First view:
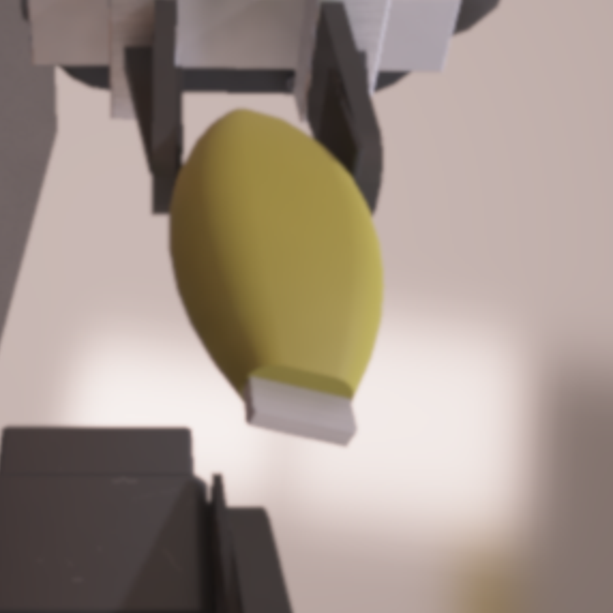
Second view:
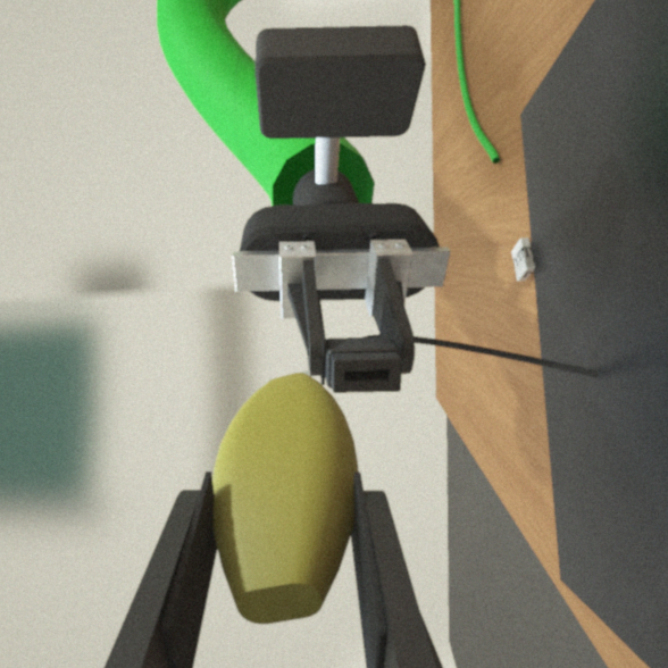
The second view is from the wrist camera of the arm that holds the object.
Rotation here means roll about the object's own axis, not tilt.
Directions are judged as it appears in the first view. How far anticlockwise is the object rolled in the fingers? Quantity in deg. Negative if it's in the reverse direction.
-16
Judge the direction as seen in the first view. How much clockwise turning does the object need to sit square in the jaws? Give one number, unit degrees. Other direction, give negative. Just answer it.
-16
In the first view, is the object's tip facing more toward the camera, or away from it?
Toward
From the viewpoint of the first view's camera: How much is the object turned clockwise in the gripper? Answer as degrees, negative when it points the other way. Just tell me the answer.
16
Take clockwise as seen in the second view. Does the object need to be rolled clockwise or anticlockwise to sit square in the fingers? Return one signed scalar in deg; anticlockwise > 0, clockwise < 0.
-16
